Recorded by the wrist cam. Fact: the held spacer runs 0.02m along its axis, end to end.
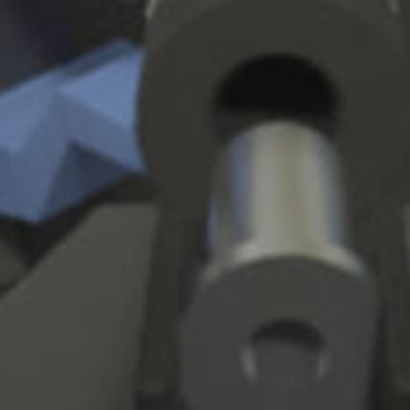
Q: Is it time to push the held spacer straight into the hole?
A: Yes. It's lined up and straight, so guide it straight in.
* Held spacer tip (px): [279, 186]
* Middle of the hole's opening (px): [276, 119]
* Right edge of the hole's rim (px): [340, 116]
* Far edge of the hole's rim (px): [278, 178]
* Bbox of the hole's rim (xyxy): [212, 60, 340, 178]
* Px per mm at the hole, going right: 12.7
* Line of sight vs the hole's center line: 26 deg
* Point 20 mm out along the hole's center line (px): [282, 259]
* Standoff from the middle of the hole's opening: 10.4 mm
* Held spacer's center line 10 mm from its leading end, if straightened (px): [282, 262]
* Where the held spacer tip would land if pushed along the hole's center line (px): [276, 120]
